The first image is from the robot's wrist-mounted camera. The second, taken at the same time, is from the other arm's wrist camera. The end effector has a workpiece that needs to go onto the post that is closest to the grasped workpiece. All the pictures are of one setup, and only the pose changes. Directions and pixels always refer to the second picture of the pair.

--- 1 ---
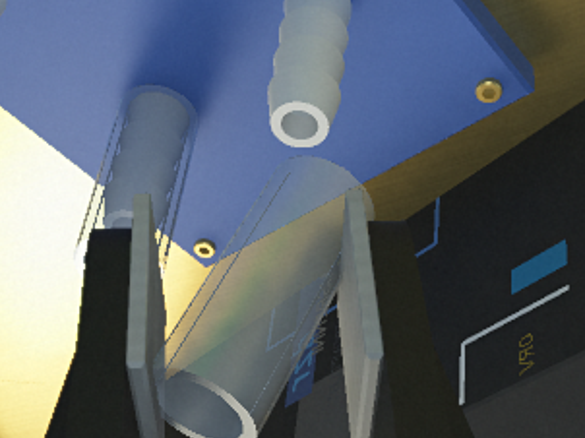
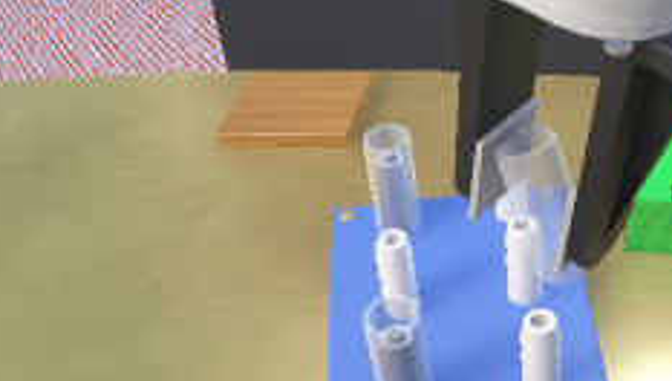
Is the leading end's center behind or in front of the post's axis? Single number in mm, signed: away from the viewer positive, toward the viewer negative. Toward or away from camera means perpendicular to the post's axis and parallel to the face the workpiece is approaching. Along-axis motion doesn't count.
0.8
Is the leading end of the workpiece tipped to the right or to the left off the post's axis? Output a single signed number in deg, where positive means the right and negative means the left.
15.3
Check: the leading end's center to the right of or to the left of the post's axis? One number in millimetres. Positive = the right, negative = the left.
6.7
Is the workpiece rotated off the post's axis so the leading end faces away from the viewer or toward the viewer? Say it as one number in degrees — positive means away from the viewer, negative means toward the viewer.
-9.5
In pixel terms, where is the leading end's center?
(566, 267)
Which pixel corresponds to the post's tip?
(540, 321)
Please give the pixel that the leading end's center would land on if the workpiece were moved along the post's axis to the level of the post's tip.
(566, 318)

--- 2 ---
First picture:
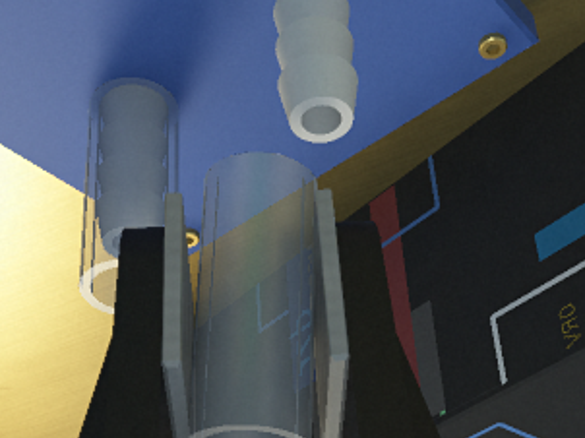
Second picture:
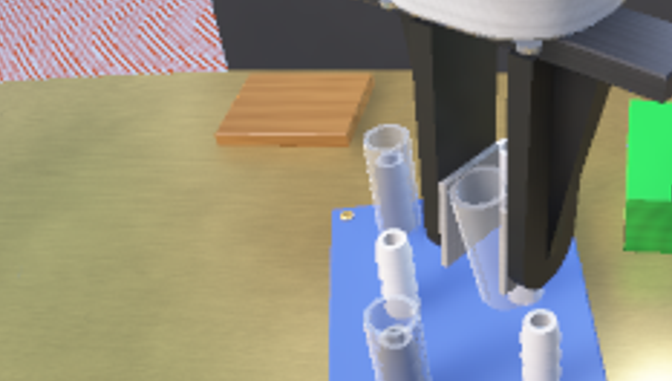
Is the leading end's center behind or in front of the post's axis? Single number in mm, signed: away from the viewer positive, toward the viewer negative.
3.4
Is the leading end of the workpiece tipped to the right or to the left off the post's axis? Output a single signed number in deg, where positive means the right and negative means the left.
8.2
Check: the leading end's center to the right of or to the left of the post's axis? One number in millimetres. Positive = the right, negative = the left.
-7.8
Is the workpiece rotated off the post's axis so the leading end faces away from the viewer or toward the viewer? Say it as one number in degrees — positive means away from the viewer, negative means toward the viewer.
3.3
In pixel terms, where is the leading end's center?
(508, 288)
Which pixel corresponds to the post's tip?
(540, 321)
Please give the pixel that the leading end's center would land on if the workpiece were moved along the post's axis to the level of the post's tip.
(510, 312)

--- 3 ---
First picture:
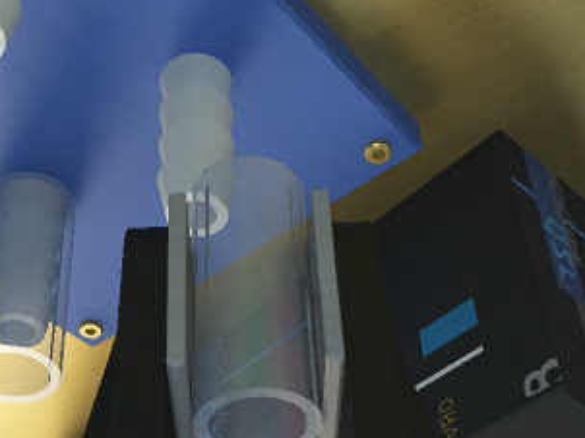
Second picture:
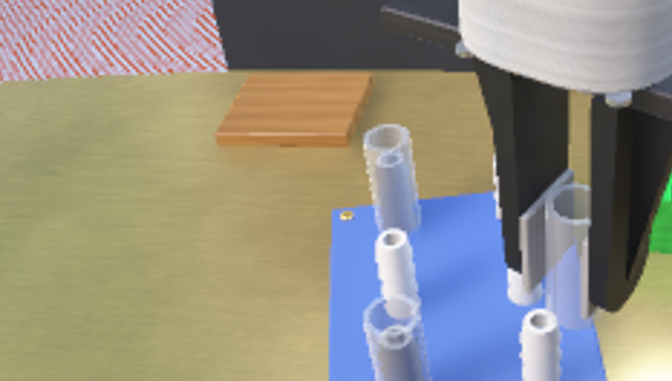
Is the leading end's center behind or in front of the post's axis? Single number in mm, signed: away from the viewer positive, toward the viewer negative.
1.4
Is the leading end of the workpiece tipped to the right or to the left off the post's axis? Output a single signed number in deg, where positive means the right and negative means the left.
0.0
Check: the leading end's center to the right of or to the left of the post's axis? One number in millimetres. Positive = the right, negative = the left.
9.1
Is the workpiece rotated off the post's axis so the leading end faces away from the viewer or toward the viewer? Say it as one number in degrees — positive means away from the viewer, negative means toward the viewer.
0.0
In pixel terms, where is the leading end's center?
(575, 309)
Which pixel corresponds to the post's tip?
(540, 321)
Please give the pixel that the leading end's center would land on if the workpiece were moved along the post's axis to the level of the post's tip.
(575, 316)

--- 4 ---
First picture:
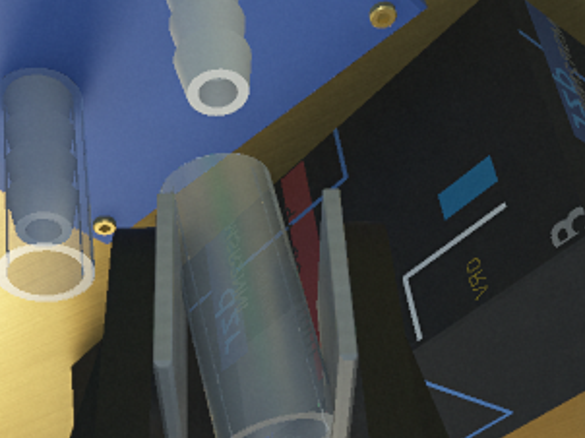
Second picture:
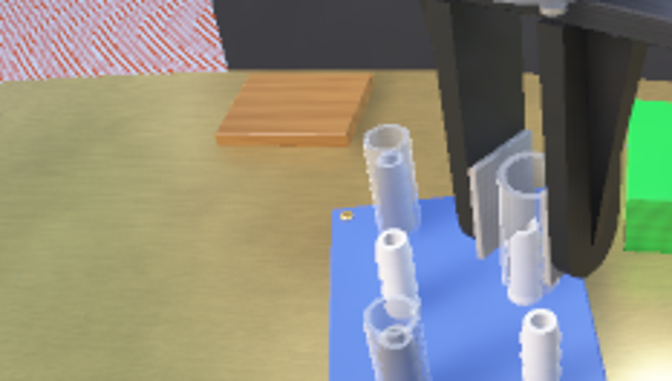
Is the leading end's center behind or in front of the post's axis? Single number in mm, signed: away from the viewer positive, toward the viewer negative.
1.0
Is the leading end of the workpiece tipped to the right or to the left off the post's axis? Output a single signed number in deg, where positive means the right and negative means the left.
-1.3
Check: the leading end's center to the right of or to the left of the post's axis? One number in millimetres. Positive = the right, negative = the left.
-2.1
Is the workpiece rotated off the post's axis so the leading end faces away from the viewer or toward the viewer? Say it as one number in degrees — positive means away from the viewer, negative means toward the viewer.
7.9
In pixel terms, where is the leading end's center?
(530, 274)
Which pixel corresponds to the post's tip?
(540, 321)
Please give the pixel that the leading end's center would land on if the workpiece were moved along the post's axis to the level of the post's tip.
(532, 318)
